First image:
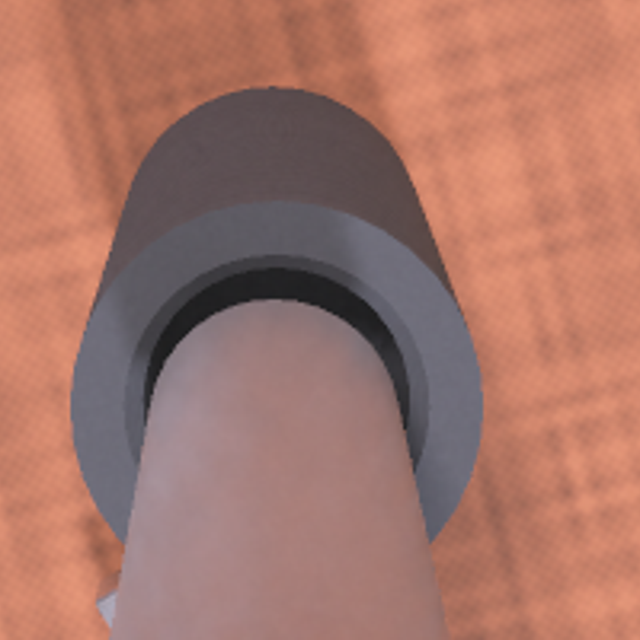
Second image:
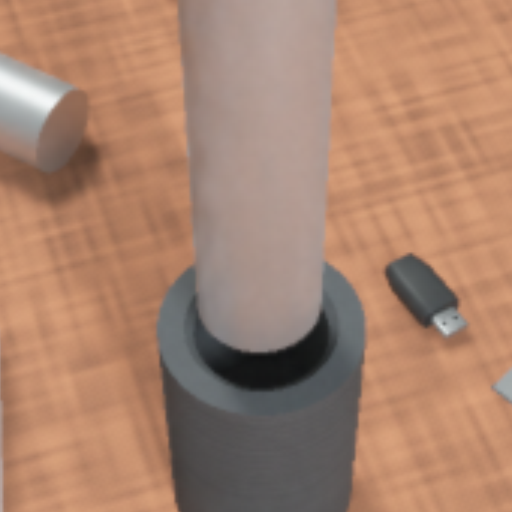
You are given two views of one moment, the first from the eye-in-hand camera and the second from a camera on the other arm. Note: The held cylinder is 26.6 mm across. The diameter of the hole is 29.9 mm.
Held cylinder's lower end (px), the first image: (274, 424)
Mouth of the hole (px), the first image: (276, 406)
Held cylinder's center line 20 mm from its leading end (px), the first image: (276, 502)
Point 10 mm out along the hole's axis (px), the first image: (277, 441)
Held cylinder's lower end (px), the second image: (259, 300)
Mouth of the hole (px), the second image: (261, 325)
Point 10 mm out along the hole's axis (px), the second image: (261, 299)
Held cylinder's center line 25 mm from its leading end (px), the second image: (258, 228)
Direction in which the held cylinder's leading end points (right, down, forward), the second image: [0.03, 0.58, 0.81]
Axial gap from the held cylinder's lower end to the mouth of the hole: 8.0 mm
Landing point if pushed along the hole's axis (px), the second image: (259, 322)
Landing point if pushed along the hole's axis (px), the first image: (273, 397)
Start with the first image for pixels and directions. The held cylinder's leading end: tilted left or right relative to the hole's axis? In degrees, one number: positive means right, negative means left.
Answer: 0
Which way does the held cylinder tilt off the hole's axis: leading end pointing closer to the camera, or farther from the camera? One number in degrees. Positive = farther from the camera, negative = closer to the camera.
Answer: 0
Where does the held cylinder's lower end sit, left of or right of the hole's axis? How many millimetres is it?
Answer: 0.3 mm left
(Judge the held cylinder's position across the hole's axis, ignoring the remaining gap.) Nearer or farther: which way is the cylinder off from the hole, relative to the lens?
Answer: Nearer
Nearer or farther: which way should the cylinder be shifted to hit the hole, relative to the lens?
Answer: Farther
